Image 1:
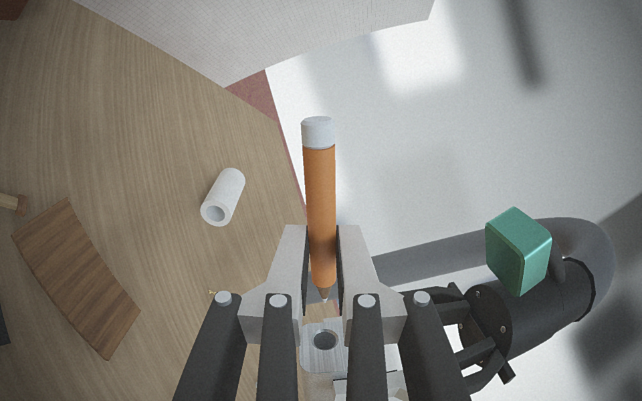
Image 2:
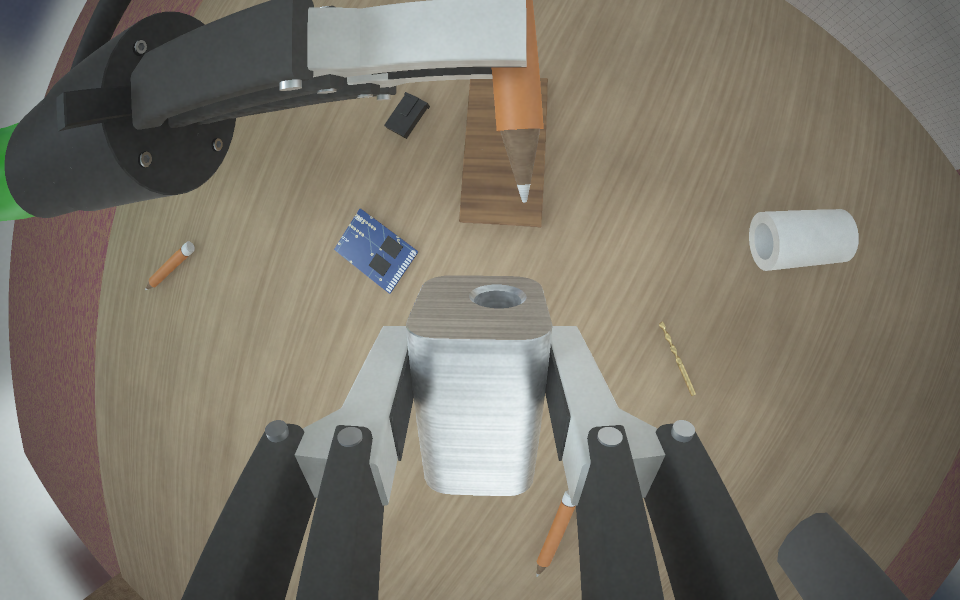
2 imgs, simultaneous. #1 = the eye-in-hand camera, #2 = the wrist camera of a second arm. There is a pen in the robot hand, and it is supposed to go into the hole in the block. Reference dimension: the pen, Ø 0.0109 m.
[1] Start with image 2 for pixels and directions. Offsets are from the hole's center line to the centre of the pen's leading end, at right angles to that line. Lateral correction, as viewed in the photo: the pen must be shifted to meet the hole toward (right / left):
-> Left
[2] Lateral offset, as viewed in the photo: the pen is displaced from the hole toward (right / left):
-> Right
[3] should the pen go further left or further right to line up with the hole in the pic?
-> further left
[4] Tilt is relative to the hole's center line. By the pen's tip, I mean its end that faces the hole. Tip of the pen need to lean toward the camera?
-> No
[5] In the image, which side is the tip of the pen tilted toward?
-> Right
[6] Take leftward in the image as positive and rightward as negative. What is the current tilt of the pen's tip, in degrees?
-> -5°
